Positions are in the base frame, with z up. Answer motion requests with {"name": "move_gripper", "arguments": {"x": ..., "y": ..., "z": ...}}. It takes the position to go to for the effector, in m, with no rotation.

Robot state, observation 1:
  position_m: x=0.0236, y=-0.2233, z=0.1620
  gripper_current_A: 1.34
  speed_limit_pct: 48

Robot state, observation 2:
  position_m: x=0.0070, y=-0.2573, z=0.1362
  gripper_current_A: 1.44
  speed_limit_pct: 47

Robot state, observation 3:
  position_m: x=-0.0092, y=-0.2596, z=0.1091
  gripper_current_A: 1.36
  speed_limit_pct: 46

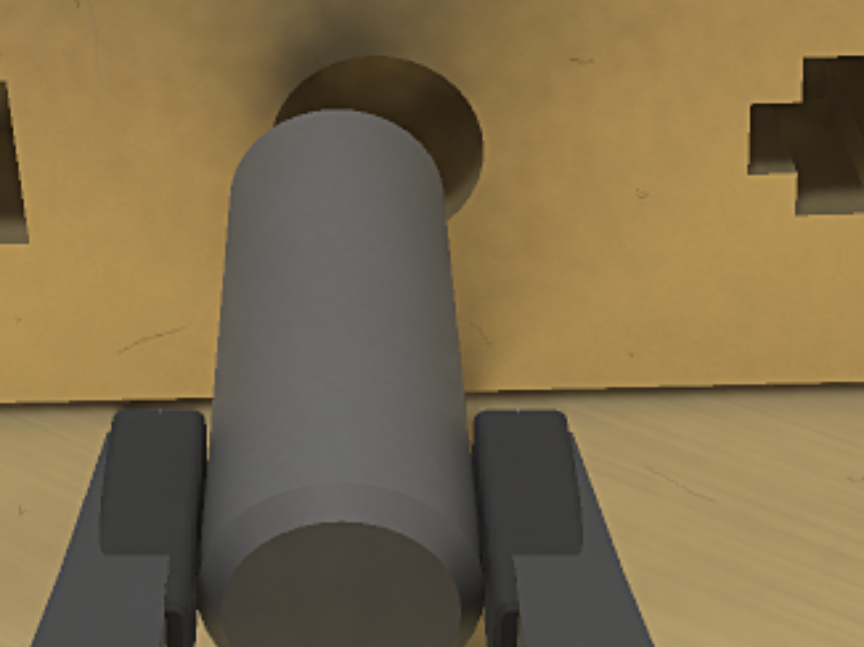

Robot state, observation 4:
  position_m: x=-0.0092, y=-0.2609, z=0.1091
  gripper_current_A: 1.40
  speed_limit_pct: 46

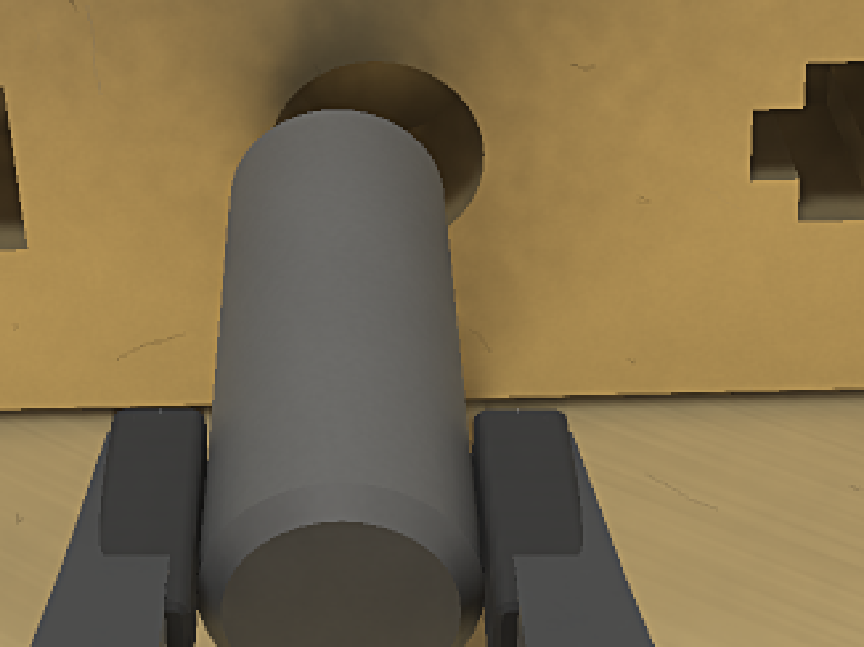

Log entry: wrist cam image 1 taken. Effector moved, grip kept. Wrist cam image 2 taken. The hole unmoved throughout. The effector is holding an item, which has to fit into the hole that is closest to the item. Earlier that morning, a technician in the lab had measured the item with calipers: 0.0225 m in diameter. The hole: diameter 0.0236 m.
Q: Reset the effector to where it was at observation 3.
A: {"name": "move_gripper", "arguments": {"x": -0.0092, "y": -0.2596, "z": 0.1091}}
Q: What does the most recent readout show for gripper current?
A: 1.40 A
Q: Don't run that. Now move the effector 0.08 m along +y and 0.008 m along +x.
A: {"name": "move_gripper", "arguments": {"x": -0.0012, "y": -0.1809, "z": 0.1091}}
